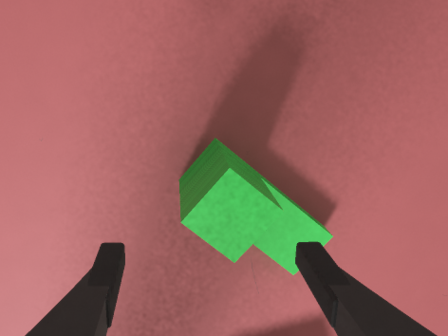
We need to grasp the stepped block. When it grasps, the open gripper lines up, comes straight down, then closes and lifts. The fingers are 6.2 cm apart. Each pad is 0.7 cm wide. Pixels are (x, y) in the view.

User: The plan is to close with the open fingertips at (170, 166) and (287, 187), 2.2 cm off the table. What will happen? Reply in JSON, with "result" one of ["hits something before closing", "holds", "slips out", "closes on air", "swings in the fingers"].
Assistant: {"result": "holds"}
